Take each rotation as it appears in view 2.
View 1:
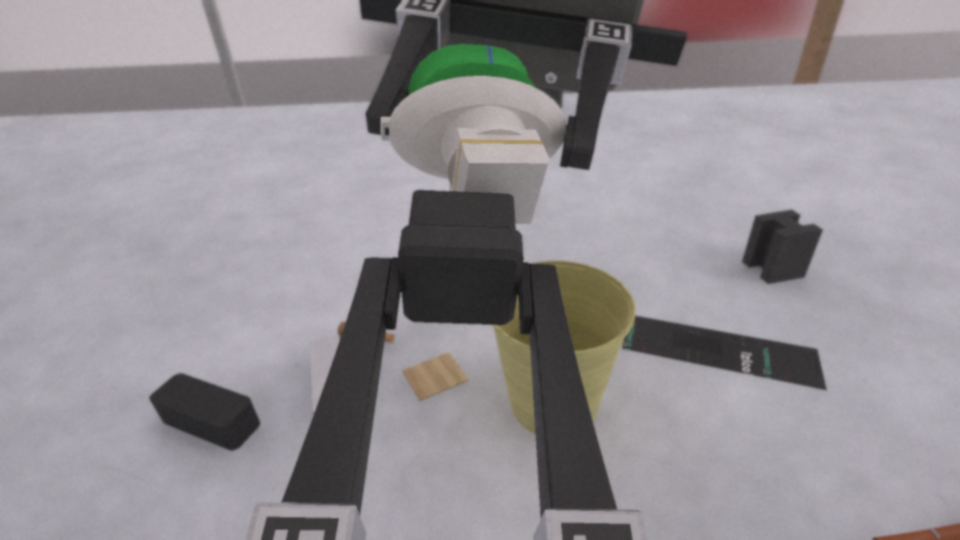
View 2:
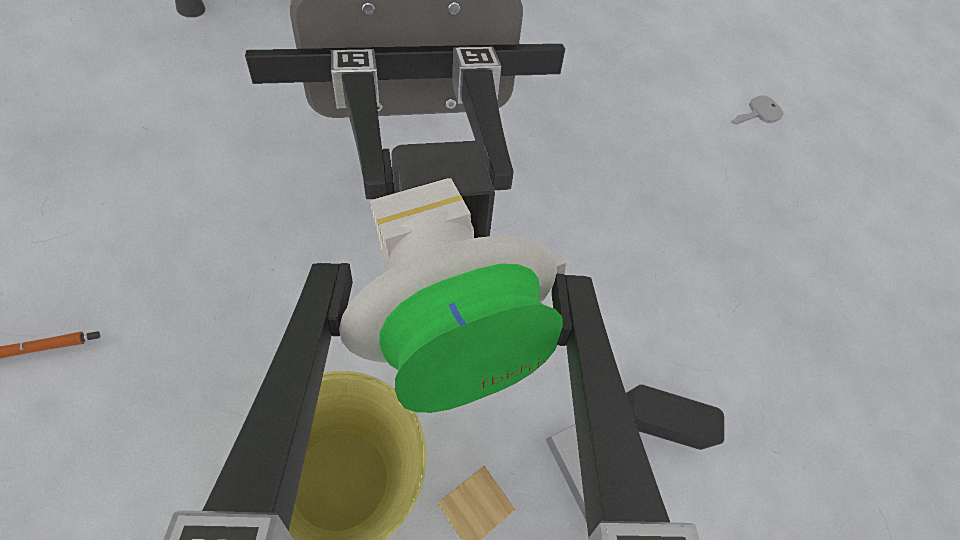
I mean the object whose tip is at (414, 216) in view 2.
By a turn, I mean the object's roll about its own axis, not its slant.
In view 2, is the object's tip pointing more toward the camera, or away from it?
Away
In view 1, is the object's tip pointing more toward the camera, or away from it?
Toward
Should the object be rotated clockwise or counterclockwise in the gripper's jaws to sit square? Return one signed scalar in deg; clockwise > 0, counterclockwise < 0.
5
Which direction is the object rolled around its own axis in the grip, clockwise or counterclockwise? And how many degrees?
Counterclockwise, 5 degrees
